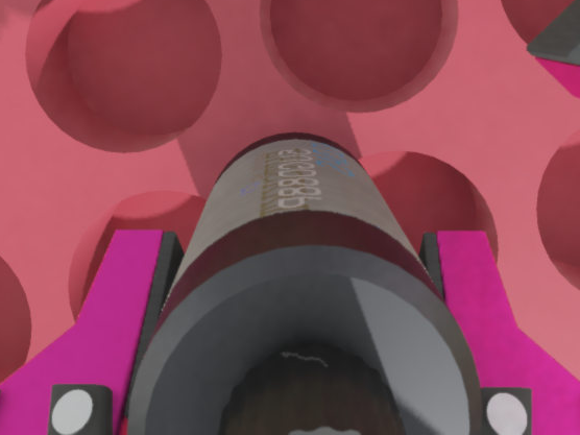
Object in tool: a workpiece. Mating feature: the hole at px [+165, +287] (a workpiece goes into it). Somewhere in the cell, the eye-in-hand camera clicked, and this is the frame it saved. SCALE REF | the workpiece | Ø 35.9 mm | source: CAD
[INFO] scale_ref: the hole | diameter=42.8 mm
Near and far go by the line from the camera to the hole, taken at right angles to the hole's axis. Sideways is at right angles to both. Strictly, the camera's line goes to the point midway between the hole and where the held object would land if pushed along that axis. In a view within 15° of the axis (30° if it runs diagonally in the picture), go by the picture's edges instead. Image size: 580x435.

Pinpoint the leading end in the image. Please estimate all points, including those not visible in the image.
(293, 215)
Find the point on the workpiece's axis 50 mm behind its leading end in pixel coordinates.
(303, 340)
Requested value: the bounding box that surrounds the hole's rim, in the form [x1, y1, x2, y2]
[68, 190, 263, 384]
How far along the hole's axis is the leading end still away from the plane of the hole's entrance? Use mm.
3.1 mm
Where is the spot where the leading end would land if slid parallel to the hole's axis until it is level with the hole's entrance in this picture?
(294, 210)
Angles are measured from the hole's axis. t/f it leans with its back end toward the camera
true
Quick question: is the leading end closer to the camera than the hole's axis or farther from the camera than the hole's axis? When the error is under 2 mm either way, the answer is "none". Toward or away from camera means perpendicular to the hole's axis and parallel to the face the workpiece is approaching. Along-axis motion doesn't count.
Closer
